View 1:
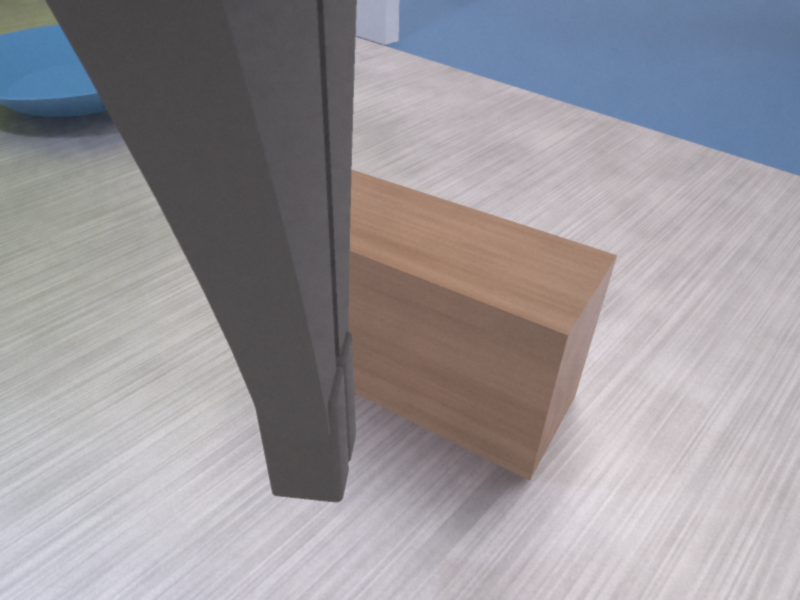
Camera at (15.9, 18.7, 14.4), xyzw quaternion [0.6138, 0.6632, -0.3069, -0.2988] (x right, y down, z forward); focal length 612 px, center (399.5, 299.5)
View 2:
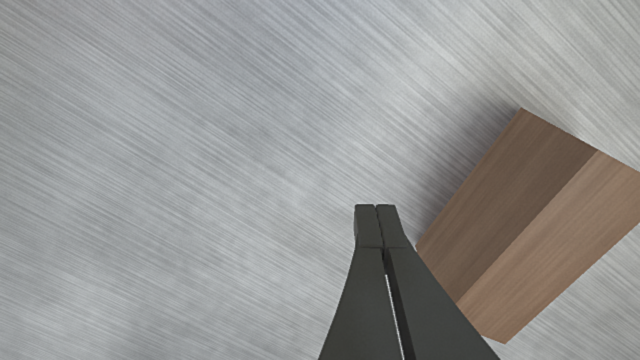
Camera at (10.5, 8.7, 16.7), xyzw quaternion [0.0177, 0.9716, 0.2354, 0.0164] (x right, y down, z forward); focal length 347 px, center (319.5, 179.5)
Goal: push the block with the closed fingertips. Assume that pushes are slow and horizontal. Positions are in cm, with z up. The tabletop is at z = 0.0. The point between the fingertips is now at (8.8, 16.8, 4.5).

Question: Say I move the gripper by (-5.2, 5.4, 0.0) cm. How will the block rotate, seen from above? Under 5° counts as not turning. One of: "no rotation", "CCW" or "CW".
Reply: CCW

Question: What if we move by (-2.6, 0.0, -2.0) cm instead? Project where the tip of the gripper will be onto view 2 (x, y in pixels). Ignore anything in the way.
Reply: (425, 192)

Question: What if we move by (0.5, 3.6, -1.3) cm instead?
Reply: (358, 262)

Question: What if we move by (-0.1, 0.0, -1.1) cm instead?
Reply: (374, 203)

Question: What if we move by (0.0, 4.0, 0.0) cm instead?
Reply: (371, 287)
